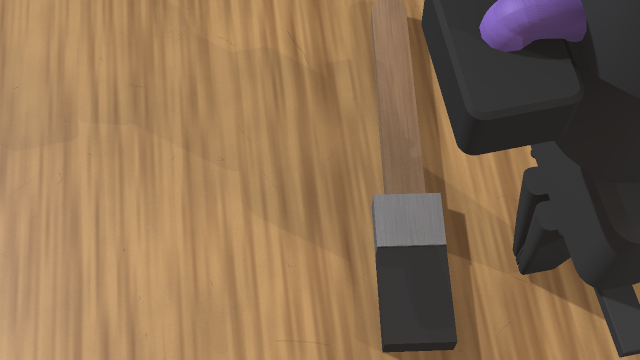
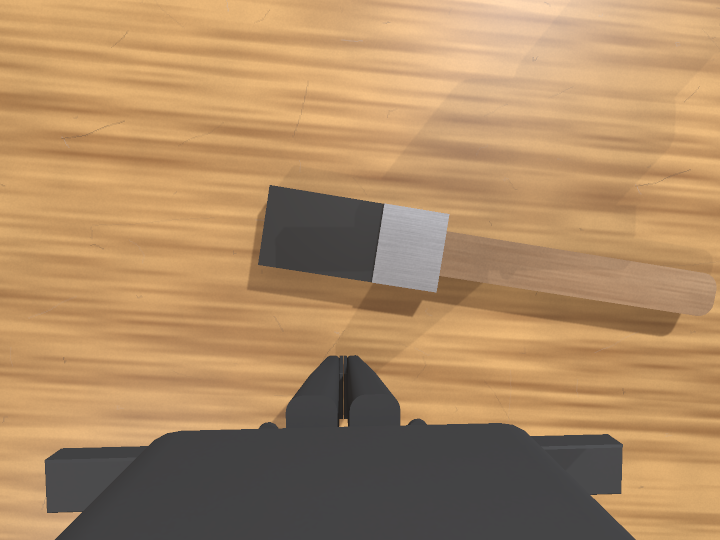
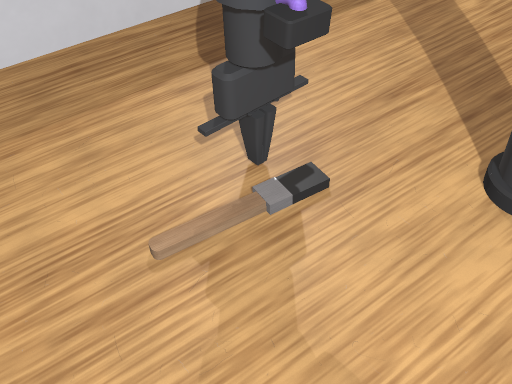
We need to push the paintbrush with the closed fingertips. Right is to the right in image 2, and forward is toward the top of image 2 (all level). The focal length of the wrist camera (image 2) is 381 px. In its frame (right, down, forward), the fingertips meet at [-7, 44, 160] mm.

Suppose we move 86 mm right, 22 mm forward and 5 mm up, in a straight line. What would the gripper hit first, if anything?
Nothing
